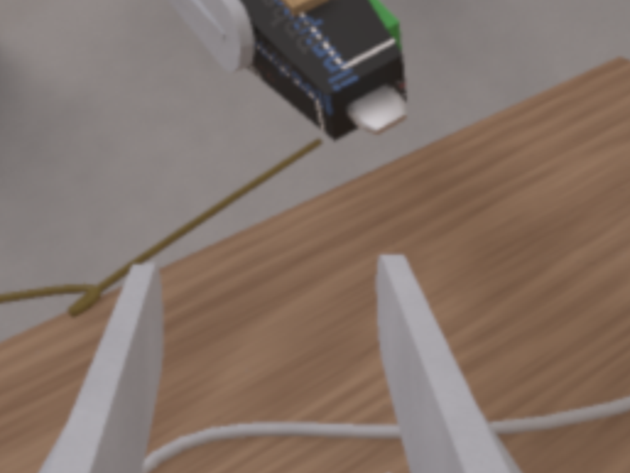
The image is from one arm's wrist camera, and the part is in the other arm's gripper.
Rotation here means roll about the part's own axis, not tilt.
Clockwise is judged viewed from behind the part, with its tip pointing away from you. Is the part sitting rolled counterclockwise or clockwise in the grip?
clockwise

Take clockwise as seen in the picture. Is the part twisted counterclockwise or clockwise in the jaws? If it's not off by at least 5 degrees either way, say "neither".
counterclockwise

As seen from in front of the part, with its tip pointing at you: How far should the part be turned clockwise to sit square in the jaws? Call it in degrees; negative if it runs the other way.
16

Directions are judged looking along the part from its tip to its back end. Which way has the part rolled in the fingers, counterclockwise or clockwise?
counterclockwise
